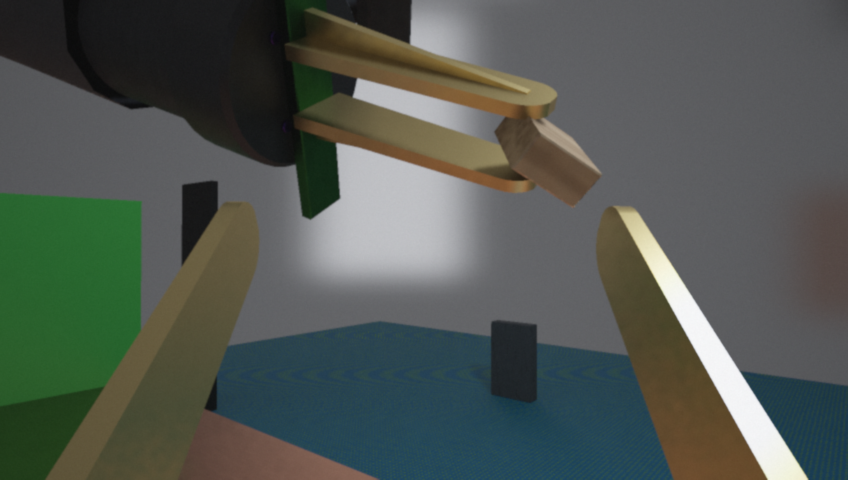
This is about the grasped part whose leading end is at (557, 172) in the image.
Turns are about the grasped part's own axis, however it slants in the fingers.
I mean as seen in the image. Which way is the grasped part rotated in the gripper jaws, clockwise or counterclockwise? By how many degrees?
32 degrees clockwise
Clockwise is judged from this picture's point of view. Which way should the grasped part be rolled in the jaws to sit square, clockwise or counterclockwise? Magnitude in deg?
32 degrees counterclockwise
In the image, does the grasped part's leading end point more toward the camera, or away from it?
Toward
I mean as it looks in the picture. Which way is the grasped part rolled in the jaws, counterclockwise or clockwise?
Clockwise
